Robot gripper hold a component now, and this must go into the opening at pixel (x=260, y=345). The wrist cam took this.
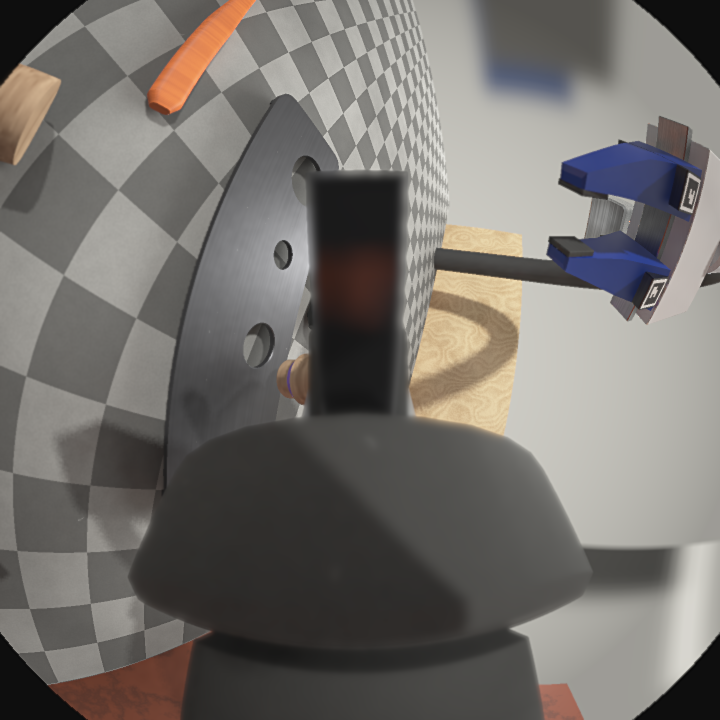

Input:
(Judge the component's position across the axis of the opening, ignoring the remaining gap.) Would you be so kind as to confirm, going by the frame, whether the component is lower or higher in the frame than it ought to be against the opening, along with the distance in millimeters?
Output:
Lower, 11 mm
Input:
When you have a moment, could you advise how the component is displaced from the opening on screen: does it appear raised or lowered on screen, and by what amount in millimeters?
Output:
Lowered, 11 mm
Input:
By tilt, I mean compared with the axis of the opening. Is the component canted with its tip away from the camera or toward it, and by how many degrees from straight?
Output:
Tip away from the camera, 7°
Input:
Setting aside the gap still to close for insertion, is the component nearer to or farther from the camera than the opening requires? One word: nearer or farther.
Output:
farther
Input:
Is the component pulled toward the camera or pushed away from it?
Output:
pushed
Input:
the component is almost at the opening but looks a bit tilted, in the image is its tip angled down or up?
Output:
its tip is angled down.
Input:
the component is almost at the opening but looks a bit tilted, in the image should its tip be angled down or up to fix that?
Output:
its tip should be angled up.
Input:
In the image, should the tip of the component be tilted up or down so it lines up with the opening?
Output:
up
